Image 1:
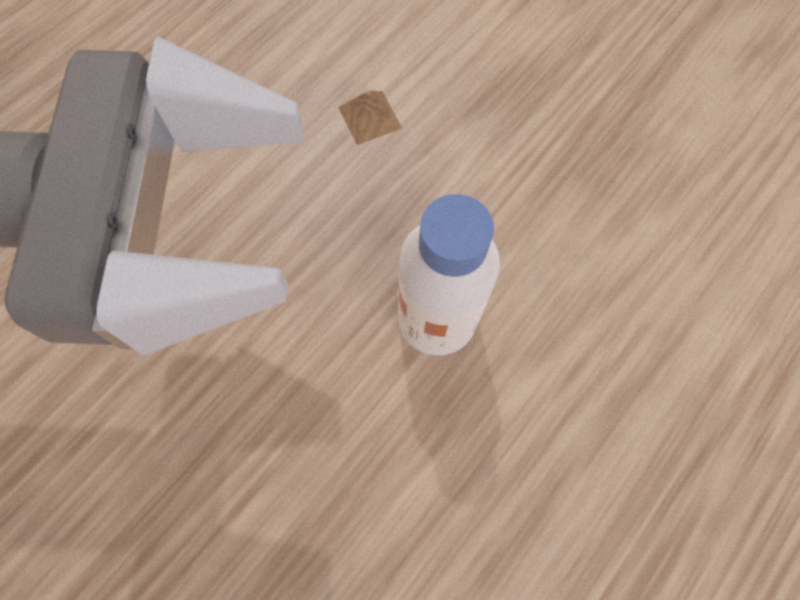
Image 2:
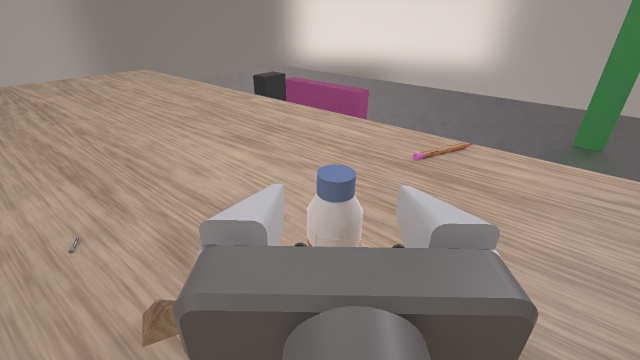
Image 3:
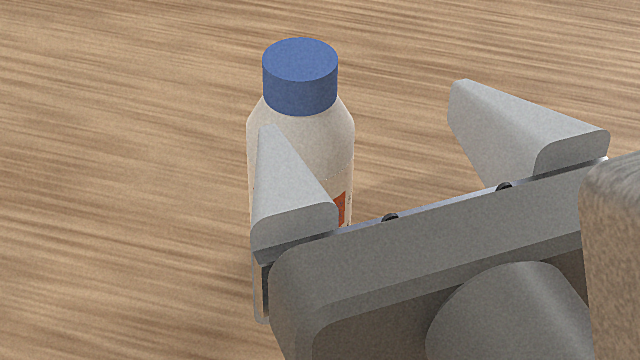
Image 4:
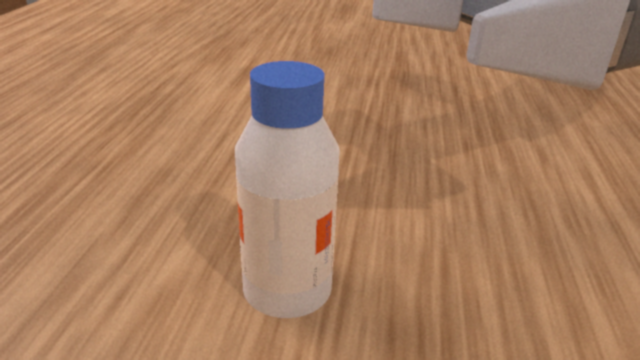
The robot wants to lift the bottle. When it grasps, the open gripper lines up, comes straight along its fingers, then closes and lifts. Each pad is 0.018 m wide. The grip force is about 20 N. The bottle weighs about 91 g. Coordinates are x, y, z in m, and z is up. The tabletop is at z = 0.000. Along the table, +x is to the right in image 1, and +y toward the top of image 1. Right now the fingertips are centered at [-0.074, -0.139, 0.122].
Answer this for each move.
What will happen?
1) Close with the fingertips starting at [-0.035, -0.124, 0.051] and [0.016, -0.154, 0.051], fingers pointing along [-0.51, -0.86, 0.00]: It's held firmly, and lifts cleanly.
